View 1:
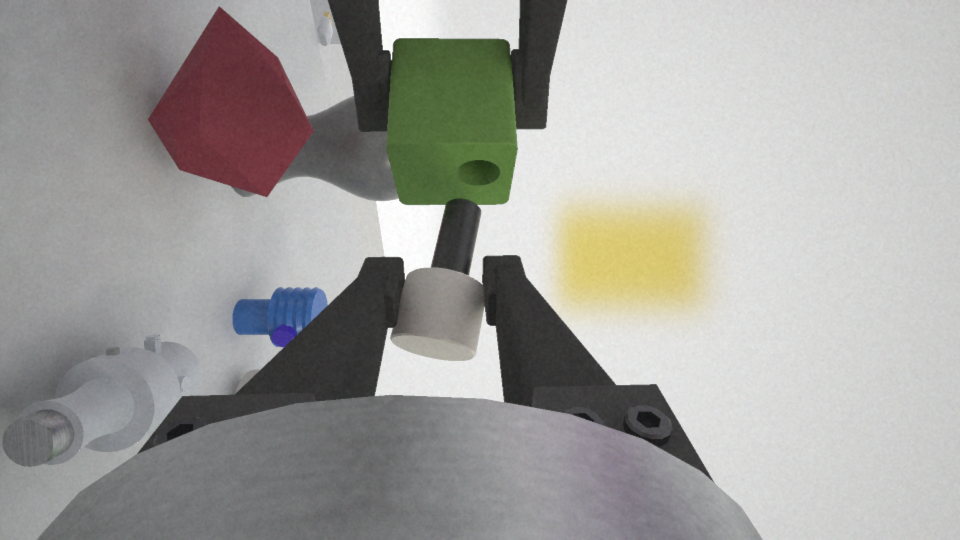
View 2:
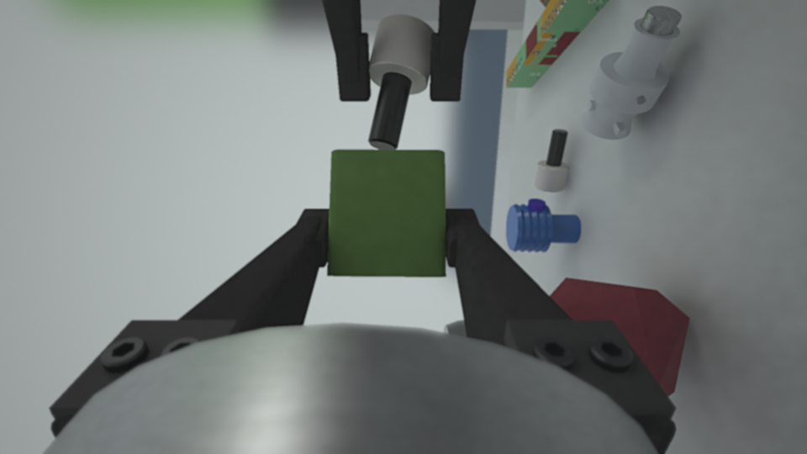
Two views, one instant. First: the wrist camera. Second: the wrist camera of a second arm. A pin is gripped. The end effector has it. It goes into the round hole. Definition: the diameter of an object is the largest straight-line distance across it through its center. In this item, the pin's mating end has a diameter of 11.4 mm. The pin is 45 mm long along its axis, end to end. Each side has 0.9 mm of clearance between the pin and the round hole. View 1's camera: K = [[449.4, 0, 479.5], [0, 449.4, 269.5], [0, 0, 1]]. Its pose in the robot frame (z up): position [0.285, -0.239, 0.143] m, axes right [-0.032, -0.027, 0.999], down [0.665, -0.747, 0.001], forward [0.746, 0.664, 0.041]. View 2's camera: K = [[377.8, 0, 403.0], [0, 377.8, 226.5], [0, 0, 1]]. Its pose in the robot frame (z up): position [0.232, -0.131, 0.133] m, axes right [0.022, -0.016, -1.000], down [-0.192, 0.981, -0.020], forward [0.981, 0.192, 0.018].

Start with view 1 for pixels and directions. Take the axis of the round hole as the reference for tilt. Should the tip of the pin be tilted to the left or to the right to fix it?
The tip should be tilted to the left.

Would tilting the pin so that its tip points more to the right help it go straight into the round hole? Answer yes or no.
no

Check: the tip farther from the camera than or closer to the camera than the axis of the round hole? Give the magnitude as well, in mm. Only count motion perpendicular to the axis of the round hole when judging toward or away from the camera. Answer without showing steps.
Farther, 6 mm

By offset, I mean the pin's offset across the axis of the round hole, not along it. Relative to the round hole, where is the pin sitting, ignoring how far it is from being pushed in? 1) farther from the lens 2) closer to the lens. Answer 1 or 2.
1

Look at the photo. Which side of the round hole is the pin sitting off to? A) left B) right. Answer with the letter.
A

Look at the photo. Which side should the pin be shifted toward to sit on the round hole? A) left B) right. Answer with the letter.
B

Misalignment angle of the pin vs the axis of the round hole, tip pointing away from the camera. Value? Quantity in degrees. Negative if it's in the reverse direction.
2

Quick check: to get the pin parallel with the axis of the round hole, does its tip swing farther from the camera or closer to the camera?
Closer

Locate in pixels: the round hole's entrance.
(478, 173)

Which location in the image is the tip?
(464, 207)

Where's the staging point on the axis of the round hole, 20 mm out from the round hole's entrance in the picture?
(480, 232)

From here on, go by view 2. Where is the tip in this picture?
(382, 146)

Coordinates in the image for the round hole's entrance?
(368, 162)

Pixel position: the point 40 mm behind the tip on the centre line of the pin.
(404, 46)

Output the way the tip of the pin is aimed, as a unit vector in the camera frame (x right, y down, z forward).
[-0.21, 0.97, -0.10]

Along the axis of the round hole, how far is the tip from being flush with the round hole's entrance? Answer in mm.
8 mm

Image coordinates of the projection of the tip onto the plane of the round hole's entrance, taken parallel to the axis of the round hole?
(382, 167)

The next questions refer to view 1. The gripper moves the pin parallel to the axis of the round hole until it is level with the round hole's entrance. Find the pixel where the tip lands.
(463, 184)

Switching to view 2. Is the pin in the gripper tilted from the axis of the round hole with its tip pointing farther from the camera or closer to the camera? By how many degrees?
Farther, 3°

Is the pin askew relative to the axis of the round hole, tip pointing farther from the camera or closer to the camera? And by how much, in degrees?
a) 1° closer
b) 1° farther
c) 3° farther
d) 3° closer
c

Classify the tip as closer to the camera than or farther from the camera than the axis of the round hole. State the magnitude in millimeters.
Farther, 6 mm

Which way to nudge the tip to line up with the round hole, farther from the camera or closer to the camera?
Closer
